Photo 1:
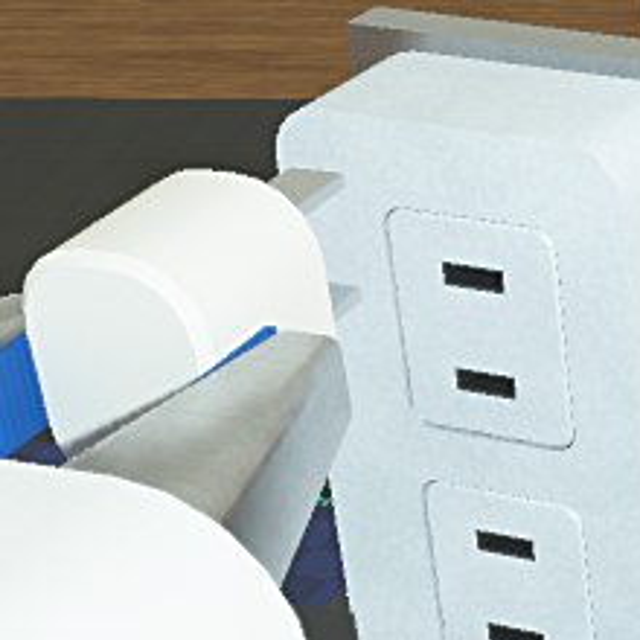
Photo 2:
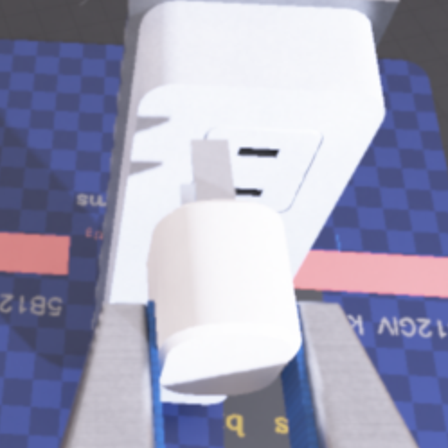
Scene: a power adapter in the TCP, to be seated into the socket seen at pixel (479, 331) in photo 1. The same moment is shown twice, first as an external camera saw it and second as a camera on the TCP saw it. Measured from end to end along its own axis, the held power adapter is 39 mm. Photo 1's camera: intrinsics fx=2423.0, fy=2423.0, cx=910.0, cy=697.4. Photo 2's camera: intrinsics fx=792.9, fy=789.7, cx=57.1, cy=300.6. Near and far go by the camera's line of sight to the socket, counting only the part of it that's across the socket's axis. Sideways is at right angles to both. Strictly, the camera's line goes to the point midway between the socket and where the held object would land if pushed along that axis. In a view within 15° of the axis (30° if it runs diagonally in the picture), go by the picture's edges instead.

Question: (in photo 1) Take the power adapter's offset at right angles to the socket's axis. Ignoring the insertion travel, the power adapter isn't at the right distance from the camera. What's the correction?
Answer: Bring it closer to the camera.

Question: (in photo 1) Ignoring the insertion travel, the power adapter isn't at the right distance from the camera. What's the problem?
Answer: It's too far from the camera.

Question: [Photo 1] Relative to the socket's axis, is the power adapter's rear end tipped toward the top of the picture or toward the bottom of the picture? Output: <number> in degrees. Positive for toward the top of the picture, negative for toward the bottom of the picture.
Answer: -2

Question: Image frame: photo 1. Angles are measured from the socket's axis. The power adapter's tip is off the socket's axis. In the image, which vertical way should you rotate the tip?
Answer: Down

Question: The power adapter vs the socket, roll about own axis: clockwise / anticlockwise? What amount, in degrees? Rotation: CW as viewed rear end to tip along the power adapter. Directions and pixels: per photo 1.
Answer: 0 degrees

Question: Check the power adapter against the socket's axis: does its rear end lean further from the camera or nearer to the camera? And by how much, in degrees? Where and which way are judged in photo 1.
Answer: 3 degrees nearer

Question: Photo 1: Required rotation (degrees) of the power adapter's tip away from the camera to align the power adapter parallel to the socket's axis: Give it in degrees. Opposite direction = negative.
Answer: -3

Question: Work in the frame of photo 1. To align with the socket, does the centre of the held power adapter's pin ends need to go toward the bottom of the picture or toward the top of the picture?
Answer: down

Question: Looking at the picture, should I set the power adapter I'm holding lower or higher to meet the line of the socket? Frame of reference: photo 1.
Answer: lower

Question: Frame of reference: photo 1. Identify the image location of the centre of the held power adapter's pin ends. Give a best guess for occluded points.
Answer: (328,232)

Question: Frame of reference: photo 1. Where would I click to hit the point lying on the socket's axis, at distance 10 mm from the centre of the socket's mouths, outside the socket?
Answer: (432,368)

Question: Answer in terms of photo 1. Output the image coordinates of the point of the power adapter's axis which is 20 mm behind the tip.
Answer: (227,309)

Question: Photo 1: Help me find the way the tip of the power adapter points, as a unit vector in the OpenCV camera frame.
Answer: [0.31, -0.53, 0.79]

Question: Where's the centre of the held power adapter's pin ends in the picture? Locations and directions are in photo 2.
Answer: (202,163)

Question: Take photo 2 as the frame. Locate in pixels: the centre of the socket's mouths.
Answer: (250,173)

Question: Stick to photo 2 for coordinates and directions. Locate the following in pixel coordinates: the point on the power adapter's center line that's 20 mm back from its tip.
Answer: (212,262)

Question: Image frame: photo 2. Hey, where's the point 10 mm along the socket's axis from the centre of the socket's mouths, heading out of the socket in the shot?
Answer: (253,216)

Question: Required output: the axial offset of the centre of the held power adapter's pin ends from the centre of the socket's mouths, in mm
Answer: 8.4

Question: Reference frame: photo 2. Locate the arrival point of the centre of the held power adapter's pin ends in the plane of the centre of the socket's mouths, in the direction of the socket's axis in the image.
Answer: (201,125)

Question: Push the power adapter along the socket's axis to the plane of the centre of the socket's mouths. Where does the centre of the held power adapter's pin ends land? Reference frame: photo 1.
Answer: (371,204)
